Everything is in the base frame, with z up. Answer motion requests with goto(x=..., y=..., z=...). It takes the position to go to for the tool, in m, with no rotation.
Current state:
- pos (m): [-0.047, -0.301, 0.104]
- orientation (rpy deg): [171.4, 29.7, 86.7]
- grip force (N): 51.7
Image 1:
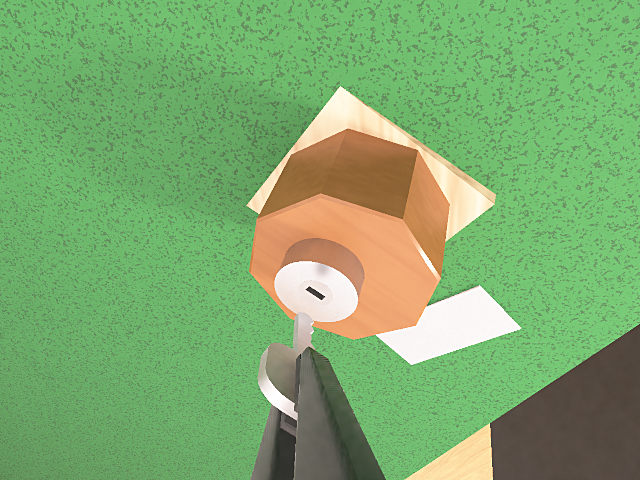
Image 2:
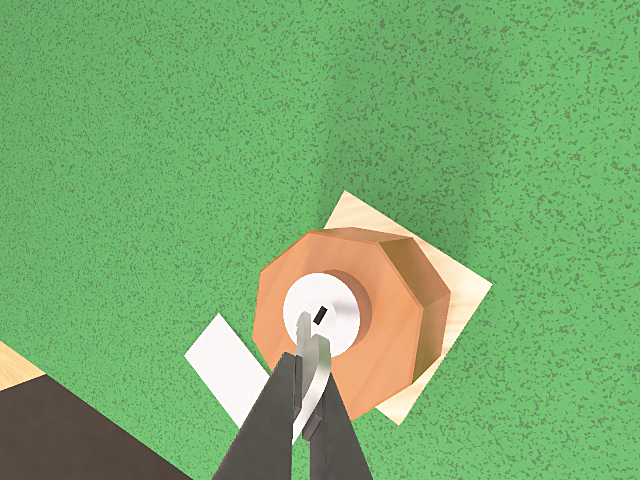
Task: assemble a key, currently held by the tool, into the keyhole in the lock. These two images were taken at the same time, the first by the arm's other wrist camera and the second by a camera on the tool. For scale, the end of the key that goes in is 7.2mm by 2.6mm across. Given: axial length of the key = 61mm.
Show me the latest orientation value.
[171.4, 29.7, 86.7]
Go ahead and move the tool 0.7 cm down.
goto(x=-0.047, y=-0.301, z=0.097)
